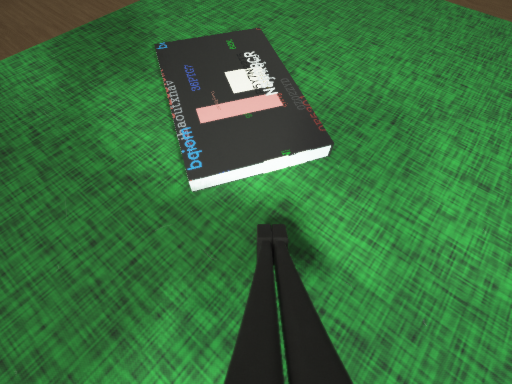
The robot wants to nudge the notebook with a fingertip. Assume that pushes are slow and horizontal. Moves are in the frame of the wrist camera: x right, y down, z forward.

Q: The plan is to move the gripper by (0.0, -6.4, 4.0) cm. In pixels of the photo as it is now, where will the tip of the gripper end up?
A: (268, 131)

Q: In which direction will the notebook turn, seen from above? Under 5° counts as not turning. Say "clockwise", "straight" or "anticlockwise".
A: anticlockwise
